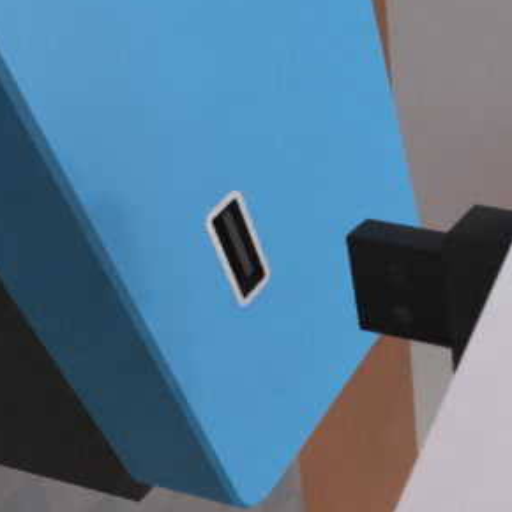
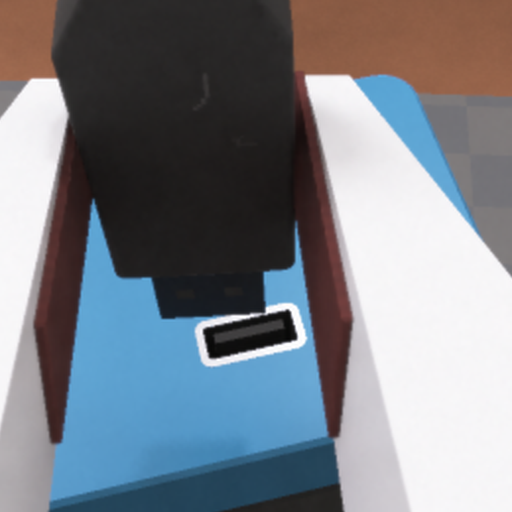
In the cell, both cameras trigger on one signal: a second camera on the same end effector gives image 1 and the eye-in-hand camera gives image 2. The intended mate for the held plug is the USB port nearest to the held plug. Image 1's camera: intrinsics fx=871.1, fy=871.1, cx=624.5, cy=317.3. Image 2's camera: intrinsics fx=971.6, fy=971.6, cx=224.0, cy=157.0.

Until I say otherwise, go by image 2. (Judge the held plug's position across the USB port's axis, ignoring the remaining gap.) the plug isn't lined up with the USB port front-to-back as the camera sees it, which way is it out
forward, toward the camera
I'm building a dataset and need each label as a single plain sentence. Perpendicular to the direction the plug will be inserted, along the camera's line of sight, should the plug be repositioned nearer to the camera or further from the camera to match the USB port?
It should be repositioned further from the camera.
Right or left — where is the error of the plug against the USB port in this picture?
Left
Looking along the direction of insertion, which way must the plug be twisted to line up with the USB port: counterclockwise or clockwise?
counterclockwise
